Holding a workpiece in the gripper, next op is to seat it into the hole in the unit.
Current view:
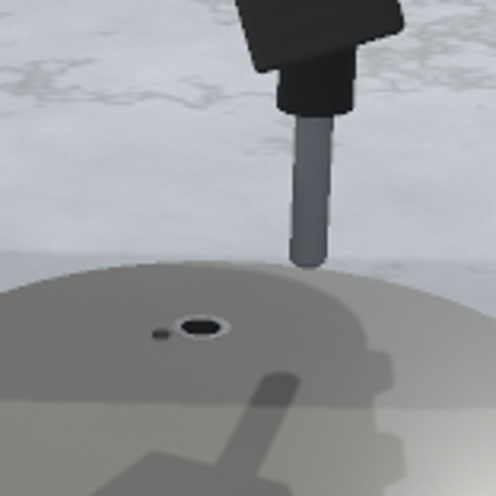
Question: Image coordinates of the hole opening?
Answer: (201, 327)
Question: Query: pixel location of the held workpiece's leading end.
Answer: (307, 263)
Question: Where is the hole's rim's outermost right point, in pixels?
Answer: (221, 328)
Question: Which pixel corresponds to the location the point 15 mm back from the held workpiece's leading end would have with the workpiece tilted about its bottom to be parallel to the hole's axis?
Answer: (313, 133)
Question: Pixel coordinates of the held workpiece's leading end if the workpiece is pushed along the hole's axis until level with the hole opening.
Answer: (304, 334)
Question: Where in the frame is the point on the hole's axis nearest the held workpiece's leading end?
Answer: (202, 257)
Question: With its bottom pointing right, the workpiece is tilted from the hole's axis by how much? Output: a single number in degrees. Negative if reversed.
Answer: 0
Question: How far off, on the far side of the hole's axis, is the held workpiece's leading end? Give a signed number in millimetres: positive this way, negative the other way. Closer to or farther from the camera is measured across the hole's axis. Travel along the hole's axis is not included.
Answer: -0.9
